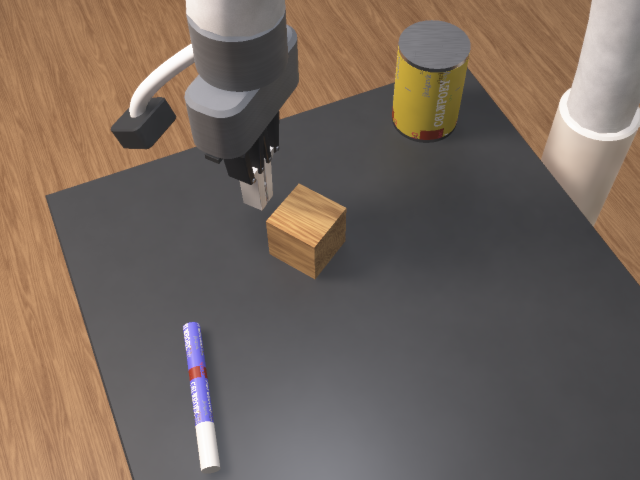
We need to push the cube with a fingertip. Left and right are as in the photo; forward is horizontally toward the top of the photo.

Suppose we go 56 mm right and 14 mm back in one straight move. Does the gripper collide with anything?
Yes
